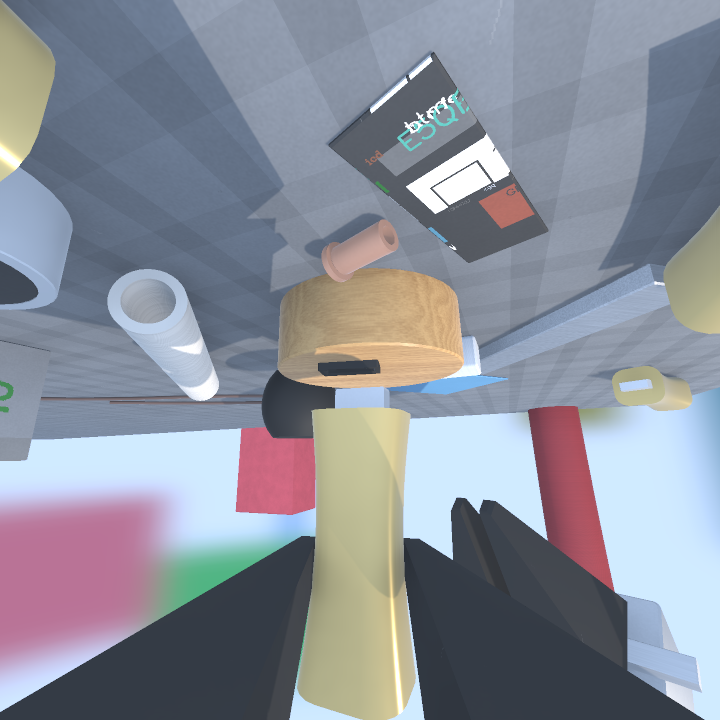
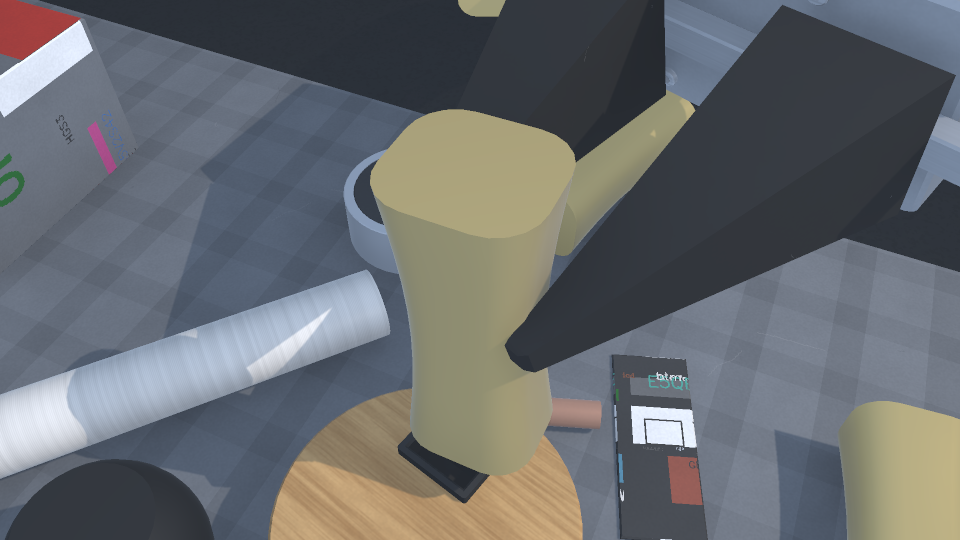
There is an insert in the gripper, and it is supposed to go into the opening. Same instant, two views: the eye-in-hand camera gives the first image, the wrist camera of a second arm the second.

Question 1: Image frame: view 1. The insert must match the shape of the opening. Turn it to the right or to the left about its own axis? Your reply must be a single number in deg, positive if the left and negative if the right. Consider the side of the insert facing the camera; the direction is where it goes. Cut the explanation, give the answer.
-13

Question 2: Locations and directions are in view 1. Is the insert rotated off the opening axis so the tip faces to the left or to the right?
Right

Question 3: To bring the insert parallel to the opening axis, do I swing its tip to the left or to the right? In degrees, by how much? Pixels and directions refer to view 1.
2 degrees left
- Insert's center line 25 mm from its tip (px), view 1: (361, 466)
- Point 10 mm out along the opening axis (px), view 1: (350, 399)
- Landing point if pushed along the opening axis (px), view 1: (361, 365)
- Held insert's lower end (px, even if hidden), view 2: (482, 430)

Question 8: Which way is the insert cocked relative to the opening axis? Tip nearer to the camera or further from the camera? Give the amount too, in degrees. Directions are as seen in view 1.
0 degrees
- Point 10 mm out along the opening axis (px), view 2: (442, 437)
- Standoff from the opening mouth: 8.1 mm
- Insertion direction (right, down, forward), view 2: [-0.01, 0.65, 0.76]
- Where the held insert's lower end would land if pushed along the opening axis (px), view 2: (481, 447)
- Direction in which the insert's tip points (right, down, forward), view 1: [0.02, -0.97, 0.26]

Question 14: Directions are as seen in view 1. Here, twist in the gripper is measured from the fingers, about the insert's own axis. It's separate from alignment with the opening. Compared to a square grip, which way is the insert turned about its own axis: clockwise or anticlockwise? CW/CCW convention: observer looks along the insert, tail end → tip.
Anticlockwise

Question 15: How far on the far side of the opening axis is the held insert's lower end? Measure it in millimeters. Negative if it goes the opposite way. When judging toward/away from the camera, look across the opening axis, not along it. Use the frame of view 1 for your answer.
-8.7

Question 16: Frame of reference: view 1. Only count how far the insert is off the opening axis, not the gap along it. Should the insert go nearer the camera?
No
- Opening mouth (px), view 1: (349, 371)
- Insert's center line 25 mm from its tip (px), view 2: (480, 369)
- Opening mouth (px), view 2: (443, 457)
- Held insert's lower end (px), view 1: (362, 389)
